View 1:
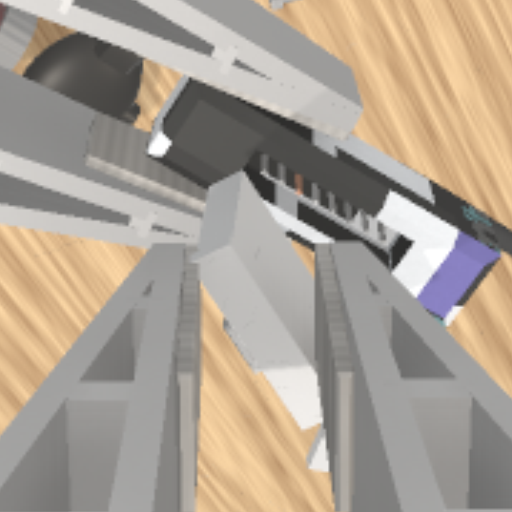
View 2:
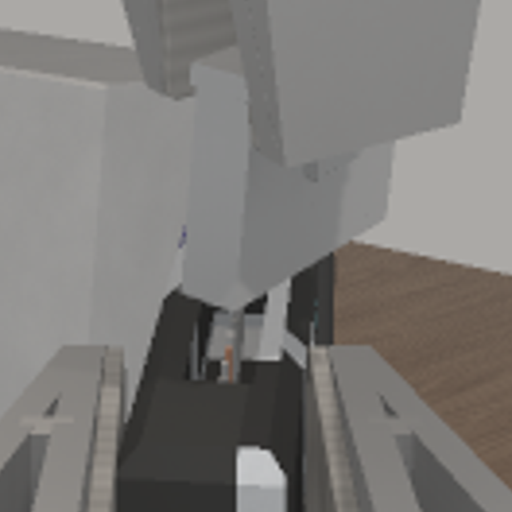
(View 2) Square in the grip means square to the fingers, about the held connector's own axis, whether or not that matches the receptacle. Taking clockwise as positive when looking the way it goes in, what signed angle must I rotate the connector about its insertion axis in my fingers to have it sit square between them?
30°
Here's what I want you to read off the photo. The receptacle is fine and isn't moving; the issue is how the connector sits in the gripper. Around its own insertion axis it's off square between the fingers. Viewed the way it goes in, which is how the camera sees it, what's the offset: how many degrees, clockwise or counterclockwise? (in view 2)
30 degrees counterclockwise
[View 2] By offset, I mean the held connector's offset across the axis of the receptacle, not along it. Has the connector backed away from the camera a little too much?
No
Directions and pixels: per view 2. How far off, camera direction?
6 mm too close to the camera.
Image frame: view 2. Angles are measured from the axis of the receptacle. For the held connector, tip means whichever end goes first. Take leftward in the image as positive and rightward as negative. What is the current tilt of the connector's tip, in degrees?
5°
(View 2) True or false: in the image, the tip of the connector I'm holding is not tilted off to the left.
False
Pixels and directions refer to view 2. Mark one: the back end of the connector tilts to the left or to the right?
right
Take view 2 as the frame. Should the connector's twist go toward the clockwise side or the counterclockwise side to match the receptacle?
counterclockwise
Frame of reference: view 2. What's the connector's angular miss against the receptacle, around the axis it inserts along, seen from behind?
28 degrees clockwise
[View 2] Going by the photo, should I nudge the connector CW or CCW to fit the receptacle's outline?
Nudge it 28° CCW.
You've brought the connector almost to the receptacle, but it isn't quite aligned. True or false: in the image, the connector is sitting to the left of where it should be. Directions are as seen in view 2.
False
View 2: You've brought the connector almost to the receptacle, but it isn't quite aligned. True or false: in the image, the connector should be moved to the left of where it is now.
True
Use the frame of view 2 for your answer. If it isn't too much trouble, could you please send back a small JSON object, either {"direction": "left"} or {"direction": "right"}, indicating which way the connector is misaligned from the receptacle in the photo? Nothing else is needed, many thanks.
{"direction": "right"}
